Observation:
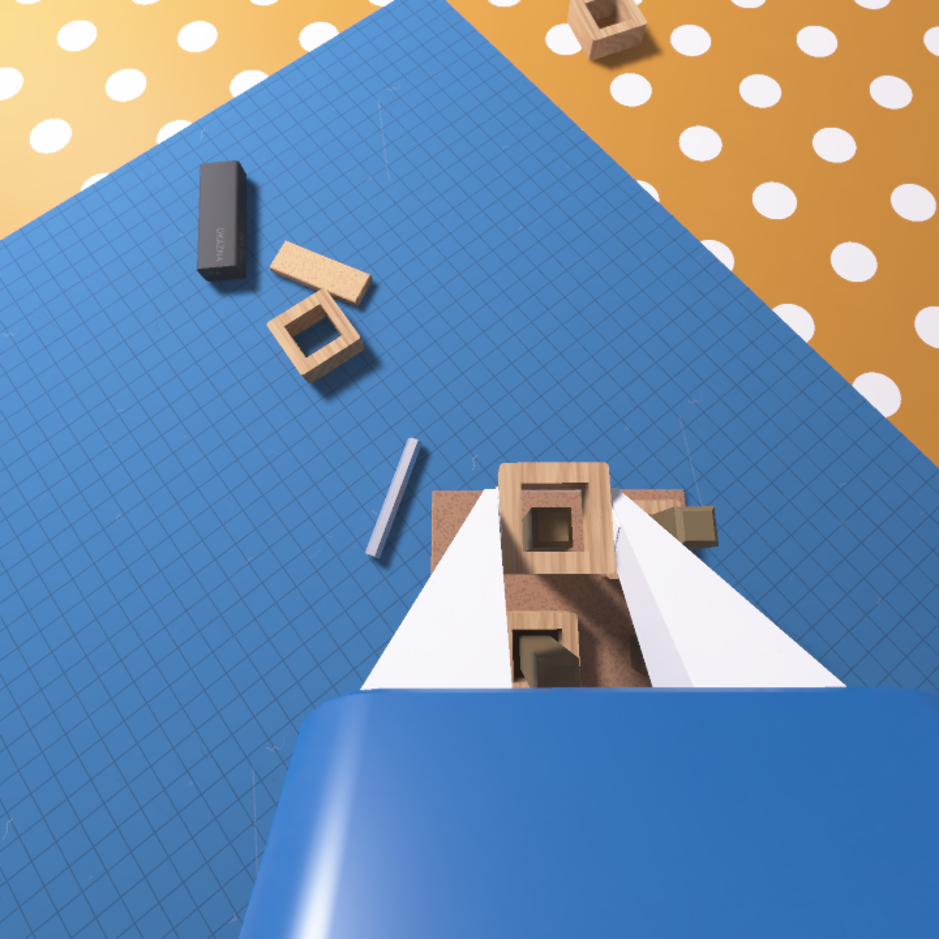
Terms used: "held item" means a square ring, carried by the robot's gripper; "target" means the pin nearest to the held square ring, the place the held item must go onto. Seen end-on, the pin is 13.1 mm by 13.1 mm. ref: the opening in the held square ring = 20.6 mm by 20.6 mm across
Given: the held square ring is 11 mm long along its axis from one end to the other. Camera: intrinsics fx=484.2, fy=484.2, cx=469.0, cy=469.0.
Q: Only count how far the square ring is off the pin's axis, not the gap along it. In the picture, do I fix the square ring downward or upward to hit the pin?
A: Fix it downward in the picture.
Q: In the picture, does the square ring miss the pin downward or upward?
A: It misses upward in the picture.
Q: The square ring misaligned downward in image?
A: No
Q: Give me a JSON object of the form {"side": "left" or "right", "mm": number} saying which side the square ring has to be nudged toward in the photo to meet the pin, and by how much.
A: {"side": "right", "mm": 0.9}
